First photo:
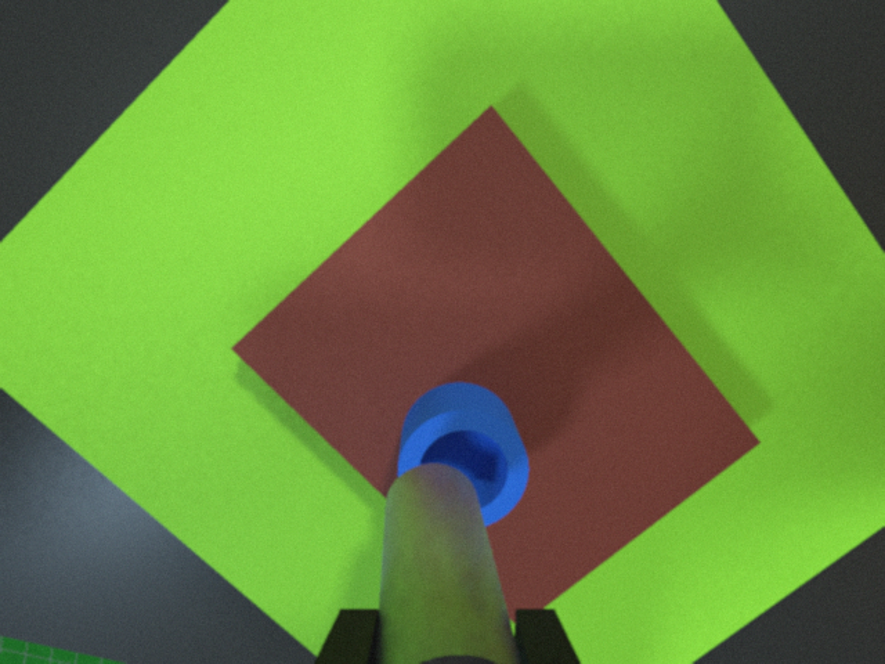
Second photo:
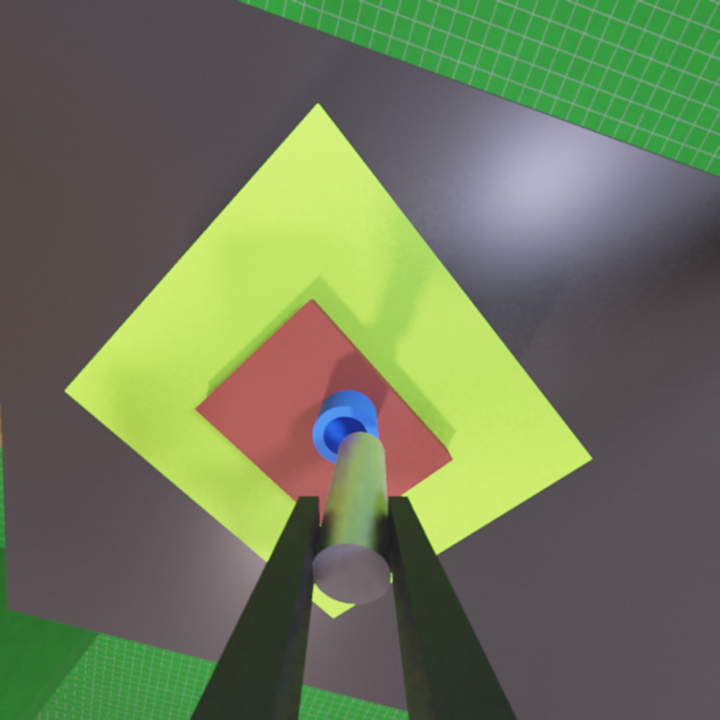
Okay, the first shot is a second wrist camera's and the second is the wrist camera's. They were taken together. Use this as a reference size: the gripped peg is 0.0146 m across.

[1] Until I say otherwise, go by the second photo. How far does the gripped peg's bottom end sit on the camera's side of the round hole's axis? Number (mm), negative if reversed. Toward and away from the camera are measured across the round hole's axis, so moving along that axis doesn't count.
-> 0.9
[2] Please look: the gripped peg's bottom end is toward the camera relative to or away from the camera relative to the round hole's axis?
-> toward
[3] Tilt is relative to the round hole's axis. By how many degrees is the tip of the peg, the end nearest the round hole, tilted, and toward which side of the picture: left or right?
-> 2° to the right
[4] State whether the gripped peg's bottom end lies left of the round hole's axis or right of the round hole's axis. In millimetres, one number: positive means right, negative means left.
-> 5.6
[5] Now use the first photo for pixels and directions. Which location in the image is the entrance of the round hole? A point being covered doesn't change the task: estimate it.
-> (463, 472)
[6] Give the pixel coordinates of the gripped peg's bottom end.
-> (431, 506)
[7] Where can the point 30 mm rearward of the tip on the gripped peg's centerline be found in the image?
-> (446, 654)
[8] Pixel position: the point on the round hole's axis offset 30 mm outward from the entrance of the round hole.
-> (479, 585)
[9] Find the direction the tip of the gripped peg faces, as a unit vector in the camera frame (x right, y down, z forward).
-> [-0.08, -0.22, 0.97]
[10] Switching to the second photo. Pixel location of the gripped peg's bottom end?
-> (361, 452)
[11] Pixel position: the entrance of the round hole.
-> (345, 436)
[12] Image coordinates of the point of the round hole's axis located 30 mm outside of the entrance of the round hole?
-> (337, 499)
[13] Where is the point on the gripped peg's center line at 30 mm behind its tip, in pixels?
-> (354, 536)
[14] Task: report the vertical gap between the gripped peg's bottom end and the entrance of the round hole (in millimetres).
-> 10.4 mm
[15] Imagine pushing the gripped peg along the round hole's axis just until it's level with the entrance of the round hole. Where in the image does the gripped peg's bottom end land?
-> (361, 435)
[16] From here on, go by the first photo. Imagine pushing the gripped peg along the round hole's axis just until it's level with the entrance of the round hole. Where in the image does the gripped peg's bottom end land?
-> (431, 475)
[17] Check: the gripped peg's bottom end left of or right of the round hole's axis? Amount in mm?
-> left, 5.7 mm
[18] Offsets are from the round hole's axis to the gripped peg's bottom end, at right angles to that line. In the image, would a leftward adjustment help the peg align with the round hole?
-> No
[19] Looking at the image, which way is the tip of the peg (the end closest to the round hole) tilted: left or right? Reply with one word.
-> left
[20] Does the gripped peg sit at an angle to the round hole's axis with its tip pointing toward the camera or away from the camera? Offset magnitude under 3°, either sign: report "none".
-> none
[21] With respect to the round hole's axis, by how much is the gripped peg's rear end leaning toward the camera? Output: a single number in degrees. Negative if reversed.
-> 1
